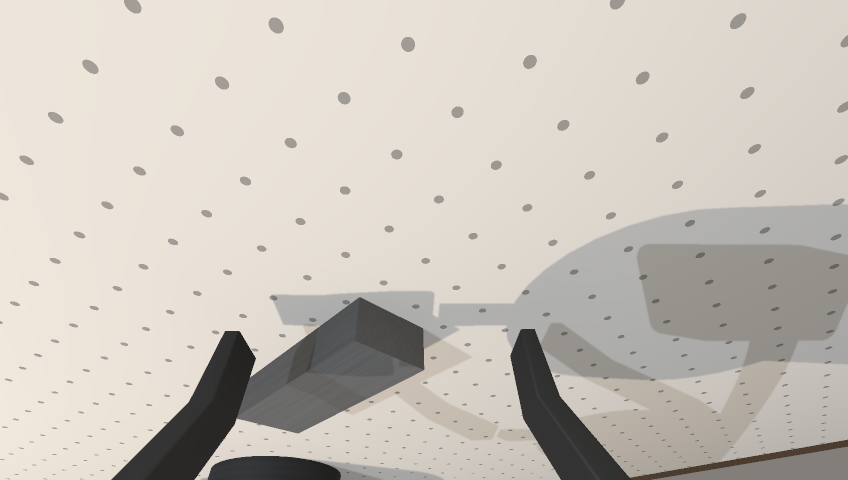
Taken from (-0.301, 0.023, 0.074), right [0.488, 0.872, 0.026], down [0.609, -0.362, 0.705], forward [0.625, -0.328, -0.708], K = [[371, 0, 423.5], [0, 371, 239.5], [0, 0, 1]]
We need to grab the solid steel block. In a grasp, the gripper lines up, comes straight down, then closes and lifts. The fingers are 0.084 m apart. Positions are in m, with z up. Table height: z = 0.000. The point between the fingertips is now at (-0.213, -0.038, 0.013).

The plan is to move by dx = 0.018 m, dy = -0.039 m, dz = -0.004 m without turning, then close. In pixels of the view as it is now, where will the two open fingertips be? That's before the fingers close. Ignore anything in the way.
(213, 383) and (432, 381)

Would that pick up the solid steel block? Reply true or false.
true

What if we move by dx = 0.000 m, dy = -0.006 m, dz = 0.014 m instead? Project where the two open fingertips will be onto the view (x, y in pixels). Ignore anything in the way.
(219, 393) and (505, 389)

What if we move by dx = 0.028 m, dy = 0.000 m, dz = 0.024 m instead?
(294, 455) and (559, 449)

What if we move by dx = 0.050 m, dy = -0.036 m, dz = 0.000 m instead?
(280, 419) and (475, 415)

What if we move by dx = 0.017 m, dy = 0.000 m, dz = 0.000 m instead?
(287, 367) and (531, 364)
